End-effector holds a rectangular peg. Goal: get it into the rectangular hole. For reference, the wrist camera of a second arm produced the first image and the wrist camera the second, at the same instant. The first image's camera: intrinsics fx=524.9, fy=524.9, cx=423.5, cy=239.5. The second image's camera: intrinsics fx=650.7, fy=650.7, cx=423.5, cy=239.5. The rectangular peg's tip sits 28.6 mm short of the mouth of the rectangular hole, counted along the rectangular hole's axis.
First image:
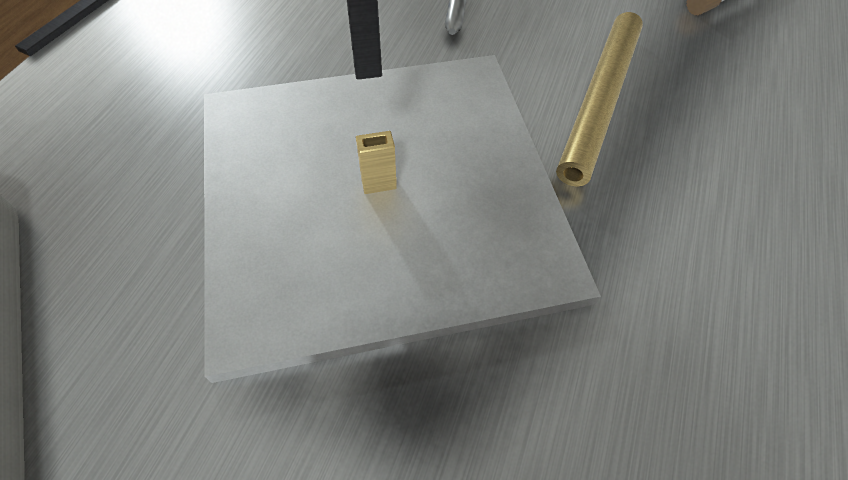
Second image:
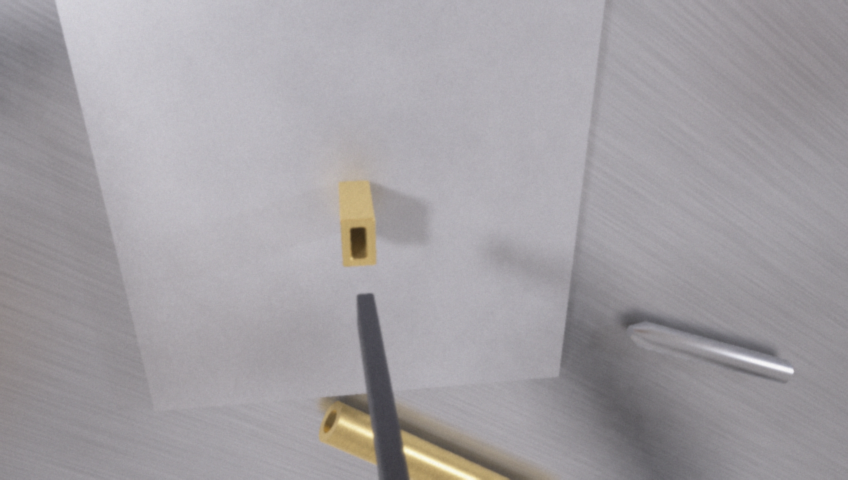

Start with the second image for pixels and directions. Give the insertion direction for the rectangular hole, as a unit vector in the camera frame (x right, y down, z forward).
[-0.13, -0.45, 0.88]

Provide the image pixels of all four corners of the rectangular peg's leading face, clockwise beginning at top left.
(356, 293), (374, 291), (374, 325), (357, 327)

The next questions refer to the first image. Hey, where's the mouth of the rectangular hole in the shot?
(375, 140)

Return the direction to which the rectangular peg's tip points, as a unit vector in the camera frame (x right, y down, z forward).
[-0.01, 0.56, 0.83]

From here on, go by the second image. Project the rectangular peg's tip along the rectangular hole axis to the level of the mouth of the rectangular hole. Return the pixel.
(358, 243)

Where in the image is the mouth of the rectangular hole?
(358, 243)

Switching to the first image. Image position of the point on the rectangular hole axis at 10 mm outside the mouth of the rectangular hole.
(373, 120)

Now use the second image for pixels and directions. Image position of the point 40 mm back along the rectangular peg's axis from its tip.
(391, 463)

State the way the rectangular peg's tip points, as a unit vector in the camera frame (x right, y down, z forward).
[-0.17, -0.46, 0.87]

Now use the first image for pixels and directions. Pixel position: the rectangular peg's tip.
(368, 75)

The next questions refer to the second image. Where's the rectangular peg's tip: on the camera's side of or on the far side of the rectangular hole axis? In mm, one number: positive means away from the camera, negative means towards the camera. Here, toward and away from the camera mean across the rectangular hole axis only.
-0.1

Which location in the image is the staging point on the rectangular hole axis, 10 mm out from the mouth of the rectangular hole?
(360, 264)

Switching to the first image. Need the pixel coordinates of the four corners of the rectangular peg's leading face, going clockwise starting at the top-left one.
(354, 73), (381, 70), (382, 77), (356, 80)

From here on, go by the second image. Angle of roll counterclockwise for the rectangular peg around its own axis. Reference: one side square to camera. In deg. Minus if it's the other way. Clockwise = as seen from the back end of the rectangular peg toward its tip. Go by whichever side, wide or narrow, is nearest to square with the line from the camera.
-7

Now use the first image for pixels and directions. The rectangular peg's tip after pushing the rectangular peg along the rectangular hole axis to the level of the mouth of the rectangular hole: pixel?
(374, 140)

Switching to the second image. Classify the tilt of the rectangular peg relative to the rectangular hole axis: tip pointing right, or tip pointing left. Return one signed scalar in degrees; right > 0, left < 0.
-2

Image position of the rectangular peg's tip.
(365, 309)

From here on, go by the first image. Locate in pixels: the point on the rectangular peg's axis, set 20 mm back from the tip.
(363, 14)
